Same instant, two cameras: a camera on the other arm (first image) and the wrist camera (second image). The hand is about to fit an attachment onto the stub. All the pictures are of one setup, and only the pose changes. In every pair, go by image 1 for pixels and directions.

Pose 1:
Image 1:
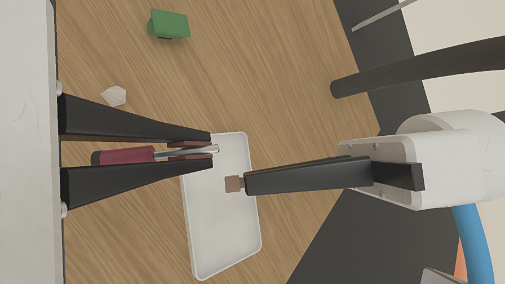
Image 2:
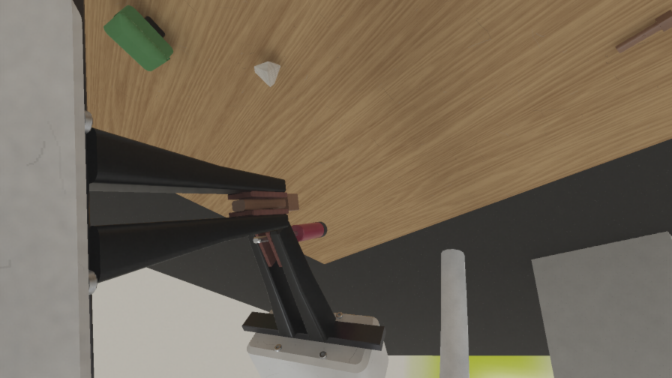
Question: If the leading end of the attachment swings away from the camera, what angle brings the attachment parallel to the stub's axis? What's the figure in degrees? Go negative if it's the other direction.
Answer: -2
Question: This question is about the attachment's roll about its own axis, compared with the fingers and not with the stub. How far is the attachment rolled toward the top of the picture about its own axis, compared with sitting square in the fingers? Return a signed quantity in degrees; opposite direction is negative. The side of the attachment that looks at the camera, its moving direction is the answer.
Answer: -1
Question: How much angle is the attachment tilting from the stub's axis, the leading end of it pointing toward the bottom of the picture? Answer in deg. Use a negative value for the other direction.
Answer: -1
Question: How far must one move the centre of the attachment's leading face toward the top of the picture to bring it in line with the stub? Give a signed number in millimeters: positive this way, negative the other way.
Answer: 23.7
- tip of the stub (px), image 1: (219, 148)

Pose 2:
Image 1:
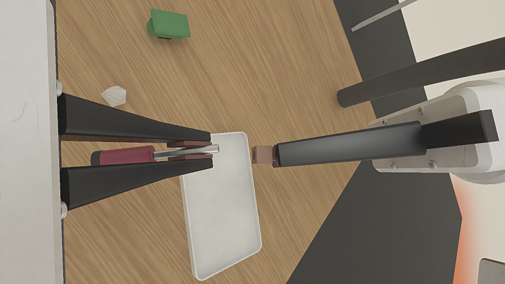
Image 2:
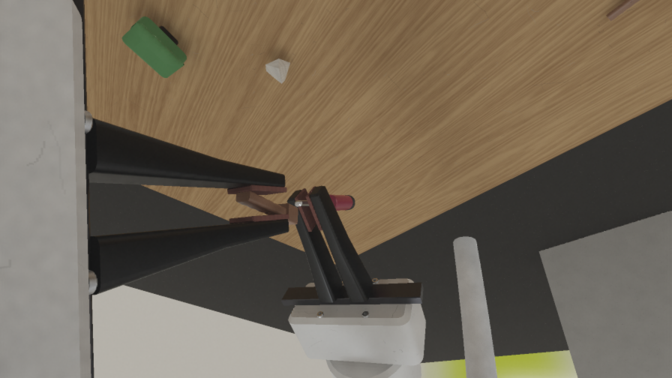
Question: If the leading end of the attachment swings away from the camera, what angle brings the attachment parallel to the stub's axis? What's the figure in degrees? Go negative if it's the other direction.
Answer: 15
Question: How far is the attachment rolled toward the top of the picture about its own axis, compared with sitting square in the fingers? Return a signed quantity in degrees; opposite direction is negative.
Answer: 1
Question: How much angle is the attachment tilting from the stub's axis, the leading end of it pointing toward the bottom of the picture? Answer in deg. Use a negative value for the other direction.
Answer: -6
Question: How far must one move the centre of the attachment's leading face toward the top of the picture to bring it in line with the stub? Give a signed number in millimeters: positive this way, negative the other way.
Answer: 6.6
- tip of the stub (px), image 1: (219, 148)

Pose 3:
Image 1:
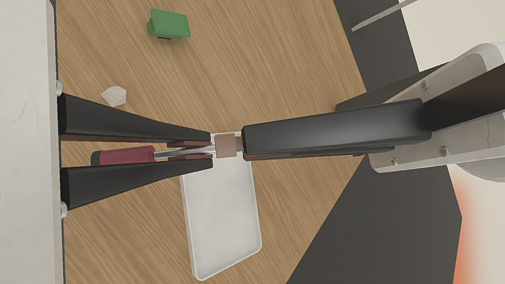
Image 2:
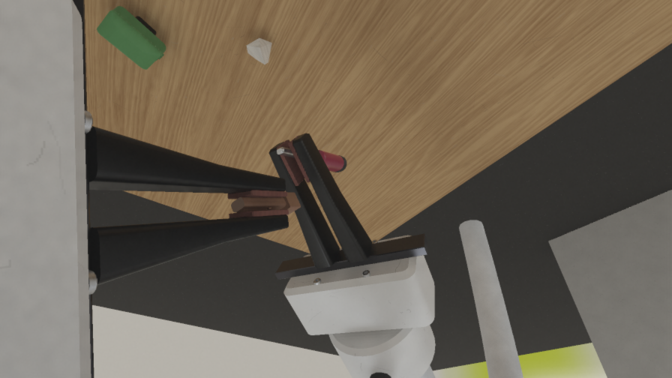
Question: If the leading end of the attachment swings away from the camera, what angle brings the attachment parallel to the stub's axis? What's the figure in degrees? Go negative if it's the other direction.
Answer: 0
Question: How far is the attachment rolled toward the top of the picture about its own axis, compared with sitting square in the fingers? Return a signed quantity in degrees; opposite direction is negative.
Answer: -22
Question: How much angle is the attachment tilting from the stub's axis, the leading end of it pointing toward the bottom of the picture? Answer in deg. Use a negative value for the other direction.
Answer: -1
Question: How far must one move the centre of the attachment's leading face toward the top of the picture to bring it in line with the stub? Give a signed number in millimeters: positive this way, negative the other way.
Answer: -1.3
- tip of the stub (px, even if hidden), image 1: (219, 148)

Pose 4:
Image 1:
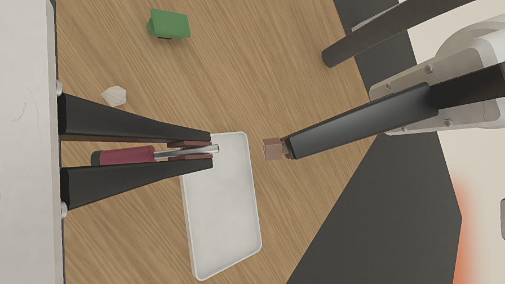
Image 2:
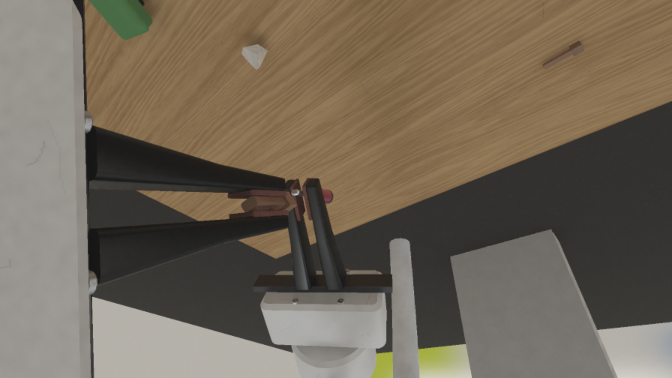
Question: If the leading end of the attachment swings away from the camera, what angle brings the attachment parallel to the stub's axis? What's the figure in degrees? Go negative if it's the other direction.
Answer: -1
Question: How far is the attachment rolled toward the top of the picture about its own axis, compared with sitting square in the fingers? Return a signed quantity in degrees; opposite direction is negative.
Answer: -29
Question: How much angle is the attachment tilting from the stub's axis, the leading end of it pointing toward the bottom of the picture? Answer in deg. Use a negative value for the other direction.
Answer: 0
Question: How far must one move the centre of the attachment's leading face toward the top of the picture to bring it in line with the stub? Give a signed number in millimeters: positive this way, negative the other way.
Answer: 4.1
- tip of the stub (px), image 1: (219, 148)

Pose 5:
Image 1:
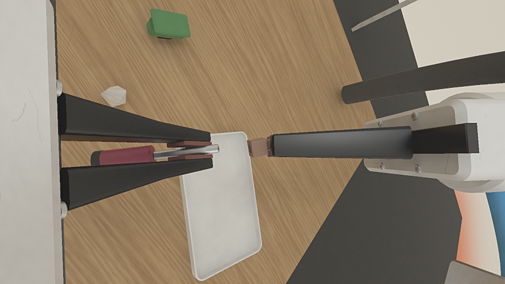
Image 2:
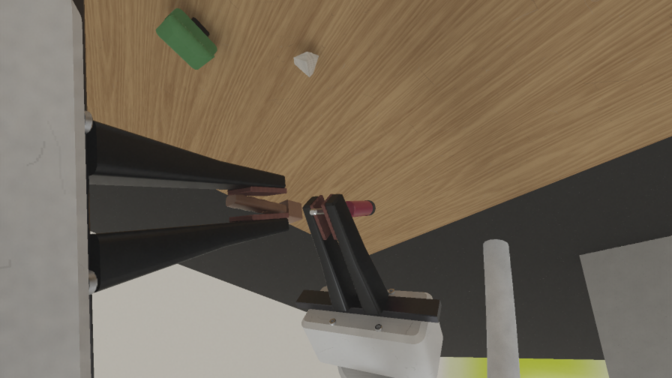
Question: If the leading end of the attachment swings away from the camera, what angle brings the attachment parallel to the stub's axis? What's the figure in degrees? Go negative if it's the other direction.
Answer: 12
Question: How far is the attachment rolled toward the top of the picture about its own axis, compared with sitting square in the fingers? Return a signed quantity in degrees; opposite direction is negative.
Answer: -11
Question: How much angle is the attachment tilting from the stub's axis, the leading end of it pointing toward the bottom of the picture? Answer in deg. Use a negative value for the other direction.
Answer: 5
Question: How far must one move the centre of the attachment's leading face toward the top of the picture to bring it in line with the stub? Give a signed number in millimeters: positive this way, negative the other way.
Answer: 2.6
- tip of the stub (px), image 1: (219, 148)

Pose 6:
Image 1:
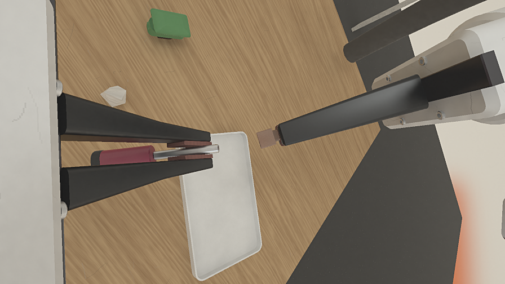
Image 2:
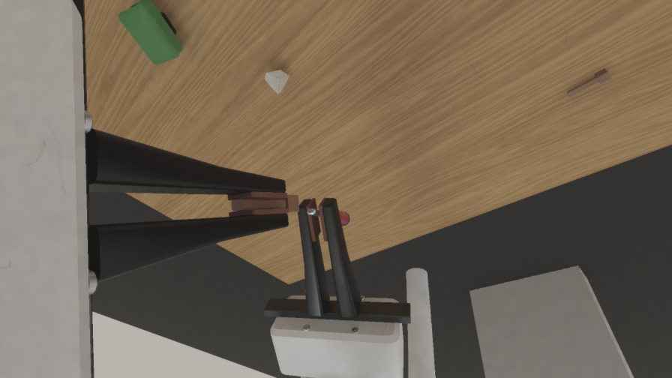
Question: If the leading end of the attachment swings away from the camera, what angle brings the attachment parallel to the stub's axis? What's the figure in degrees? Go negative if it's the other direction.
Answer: -5
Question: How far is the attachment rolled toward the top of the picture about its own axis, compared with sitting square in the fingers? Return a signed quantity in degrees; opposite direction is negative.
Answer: 0
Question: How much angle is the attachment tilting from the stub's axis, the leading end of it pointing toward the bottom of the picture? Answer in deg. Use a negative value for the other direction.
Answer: 11
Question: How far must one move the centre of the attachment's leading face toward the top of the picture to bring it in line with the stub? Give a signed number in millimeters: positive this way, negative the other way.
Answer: -1.7
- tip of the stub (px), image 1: (219, 148)
